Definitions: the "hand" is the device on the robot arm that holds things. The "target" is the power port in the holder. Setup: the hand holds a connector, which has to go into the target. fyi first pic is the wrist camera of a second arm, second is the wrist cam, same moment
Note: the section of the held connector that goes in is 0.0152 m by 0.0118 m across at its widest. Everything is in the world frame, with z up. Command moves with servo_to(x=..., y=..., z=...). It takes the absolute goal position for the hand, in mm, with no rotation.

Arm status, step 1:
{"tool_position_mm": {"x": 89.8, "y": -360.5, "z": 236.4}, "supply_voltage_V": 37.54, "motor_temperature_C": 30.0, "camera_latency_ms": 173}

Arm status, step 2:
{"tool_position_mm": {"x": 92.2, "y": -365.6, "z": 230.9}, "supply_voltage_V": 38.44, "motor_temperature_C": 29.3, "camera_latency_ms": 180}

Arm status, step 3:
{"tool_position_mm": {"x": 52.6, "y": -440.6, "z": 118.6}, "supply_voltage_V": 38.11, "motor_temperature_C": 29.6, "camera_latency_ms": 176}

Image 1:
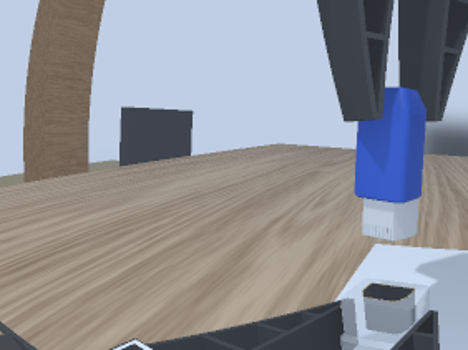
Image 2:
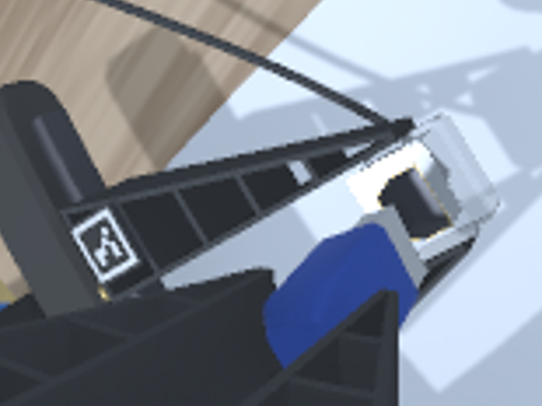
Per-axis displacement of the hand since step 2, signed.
{"x": -39.6, "y": -75.0, "z": -112.3}
